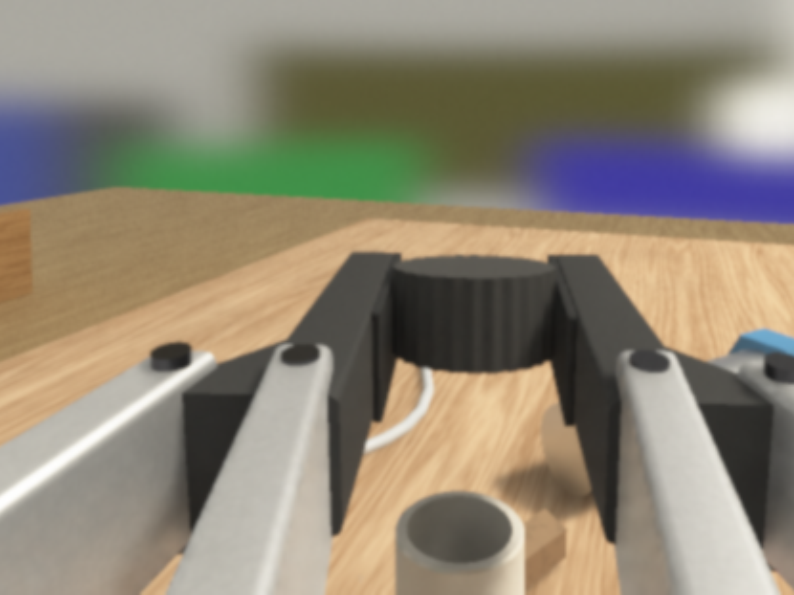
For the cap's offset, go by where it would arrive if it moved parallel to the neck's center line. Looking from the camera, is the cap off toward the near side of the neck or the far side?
Far side

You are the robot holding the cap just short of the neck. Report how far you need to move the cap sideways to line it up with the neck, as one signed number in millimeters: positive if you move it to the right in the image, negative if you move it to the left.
-2.2 mm

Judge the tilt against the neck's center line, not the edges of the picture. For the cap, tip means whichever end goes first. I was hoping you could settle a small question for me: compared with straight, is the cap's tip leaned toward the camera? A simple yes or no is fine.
Yes

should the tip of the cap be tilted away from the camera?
yes
